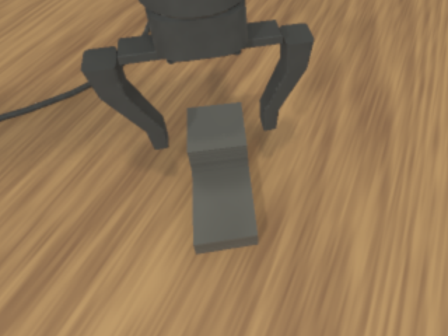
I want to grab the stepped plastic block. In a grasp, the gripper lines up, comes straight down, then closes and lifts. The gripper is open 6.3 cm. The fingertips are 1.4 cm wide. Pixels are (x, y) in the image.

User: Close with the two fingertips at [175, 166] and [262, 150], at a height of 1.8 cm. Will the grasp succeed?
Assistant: Yes.
